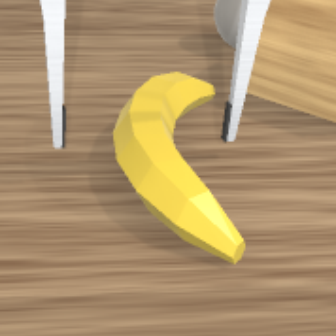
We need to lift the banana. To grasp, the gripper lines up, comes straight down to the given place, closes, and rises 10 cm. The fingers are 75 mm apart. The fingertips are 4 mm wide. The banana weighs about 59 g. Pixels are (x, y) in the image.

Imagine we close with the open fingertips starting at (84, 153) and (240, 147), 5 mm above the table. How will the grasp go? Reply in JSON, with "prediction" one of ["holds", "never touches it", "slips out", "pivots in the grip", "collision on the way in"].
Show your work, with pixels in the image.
Way in: clear.
The fingers overlap it by 19 mm from their tips.
Width at the pads: 27 mm
Once gripped, the pads press on it about 10° from head-on.
Weight: about 59 g
Center of mass: (161, 138), 5 mm horizontally from the middle of where it's gripped
The pads can hold that.
Answer: {"prediction": "holds"}
